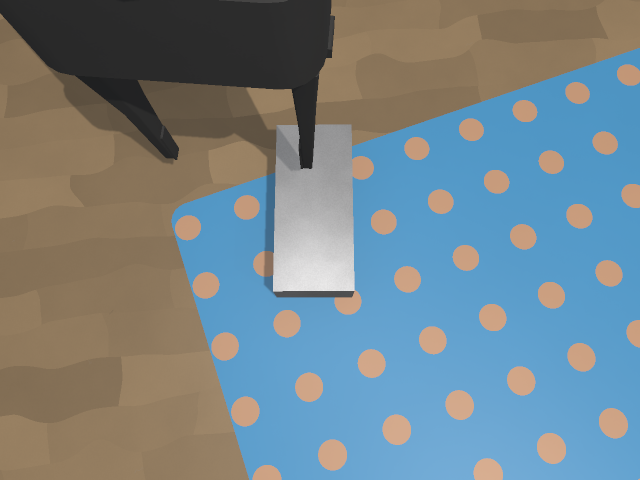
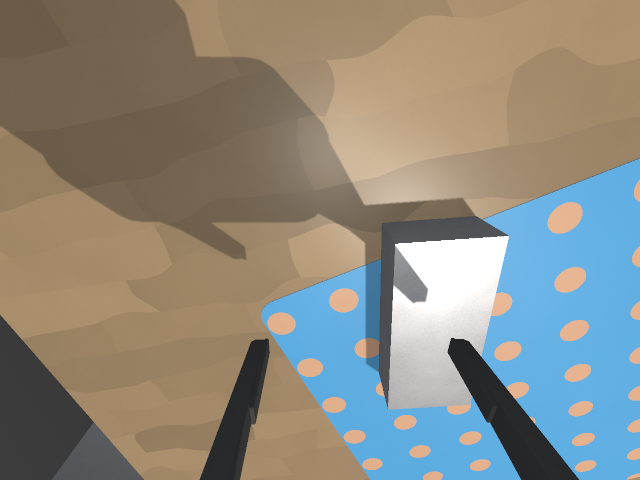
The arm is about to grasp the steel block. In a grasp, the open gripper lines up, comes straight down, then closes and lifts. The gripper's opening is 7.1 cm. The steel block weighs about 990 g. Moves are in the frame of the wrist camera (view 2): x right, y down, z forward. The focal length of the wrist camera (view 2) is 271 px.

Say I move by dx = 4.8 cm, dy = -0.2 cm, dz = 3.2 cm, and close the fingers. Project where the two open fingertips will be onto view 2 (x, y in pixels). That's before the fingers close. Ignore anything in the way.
(374, 316) and (511, 316)

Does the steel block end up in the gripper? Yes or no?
Yes

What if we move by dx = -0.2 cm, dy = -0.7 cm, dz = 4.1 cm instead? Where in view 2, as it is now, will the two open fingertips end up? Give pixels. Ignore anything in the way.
(280, 303) and (410, 303)

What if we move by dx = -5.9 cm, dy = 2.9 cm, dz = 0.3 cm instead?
(124, 413) and (300, 412)
